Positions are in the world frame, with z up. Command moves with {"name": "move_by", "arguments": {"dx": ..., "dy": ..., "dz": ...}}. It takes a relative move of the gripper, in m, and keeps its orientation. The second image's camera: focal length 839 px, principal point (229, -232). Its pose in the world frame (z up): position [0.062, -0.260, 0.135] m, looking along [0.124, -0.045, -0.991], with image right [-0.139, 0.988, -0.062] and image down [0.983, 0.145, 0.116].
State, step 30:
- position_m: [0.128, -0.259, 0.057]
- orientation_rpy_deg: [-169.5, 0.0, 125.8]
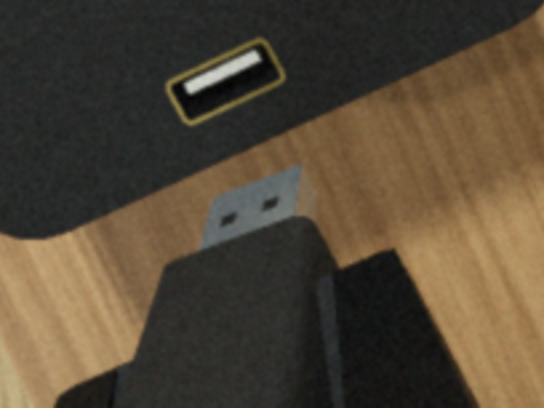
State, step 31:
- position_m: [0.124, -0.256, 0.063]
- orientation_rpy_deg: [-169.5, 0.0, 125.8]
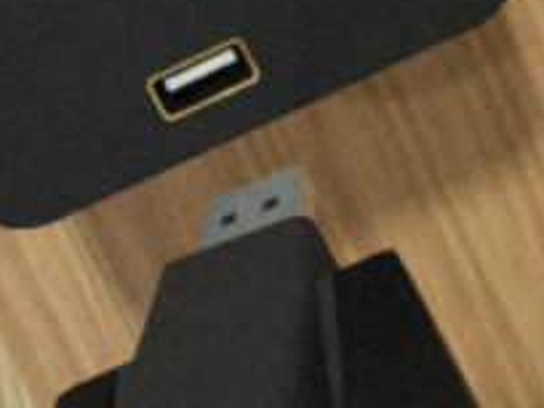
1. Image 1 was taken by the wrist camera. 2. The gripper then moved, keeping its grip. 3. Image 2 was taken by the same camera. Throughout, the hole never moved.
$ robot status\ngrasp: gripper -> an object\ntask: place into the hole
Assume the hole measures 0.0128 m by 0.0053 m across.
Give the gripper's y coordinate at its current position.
-0.256
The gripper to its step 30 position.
{"name": "move_by", "arguments": {"dx": 0.004, "dy": -0.003, "dz": -0.006}}
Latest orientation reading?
[-169.5, 0.0, 125.8]
